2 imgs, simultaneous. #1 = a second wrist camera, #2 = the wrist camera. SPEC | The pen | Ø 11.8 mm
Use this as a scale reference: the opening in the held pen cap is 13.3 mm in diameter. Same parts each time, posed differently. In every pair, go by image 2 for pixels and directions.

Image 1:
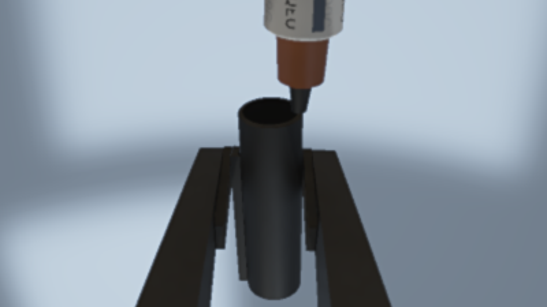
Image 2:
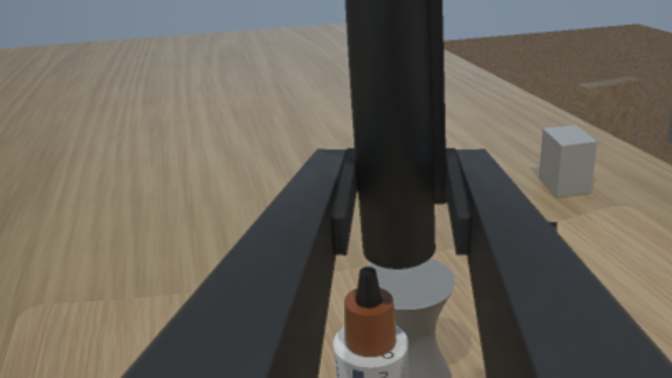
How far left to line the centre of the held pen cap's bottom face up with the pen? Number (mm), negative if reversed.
7

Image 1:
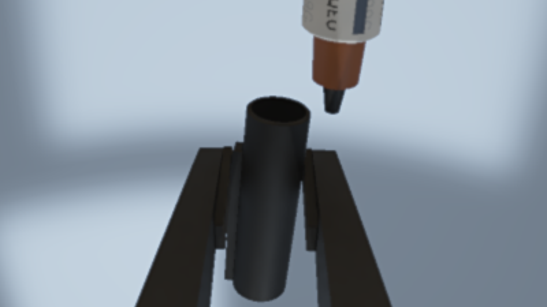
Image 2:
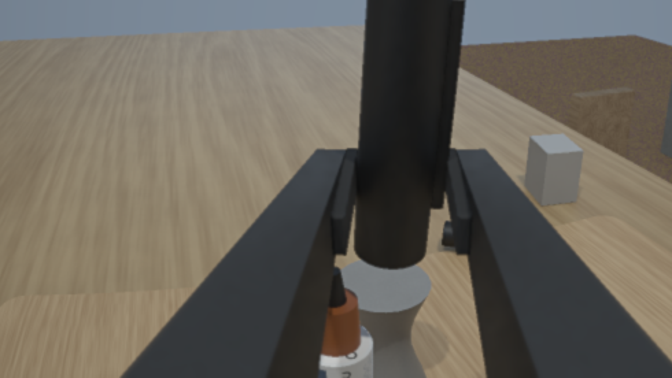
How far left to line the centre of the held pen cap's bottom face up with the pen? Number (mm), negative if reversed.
12

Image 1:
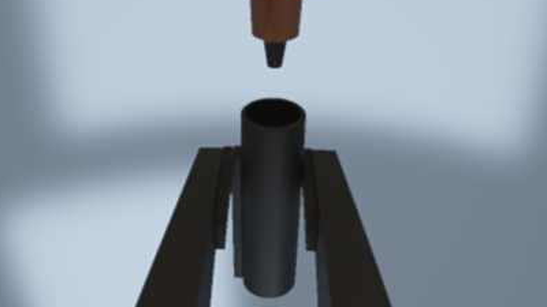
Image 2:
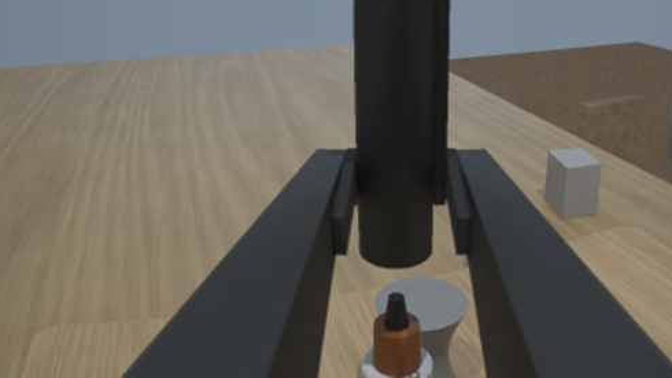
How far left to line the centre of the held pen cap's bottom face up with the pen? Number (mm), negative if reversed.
0

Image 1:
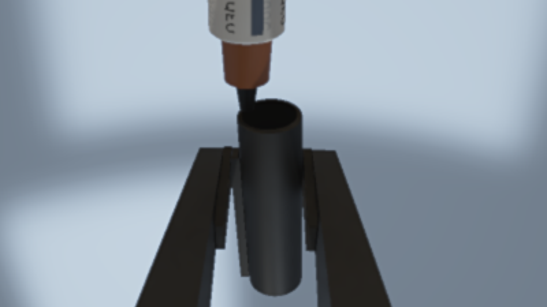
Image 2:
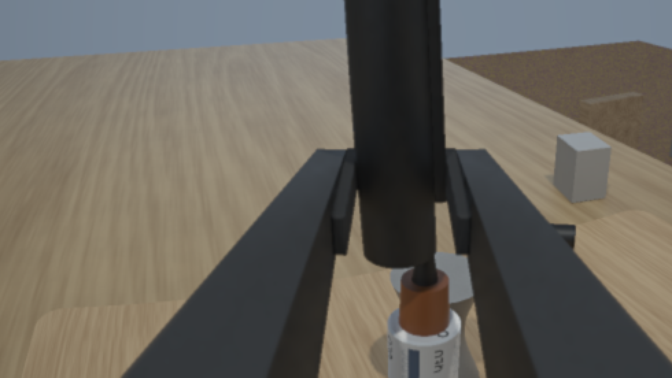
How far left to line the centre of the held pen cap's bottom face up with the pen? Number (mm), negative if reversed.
-5
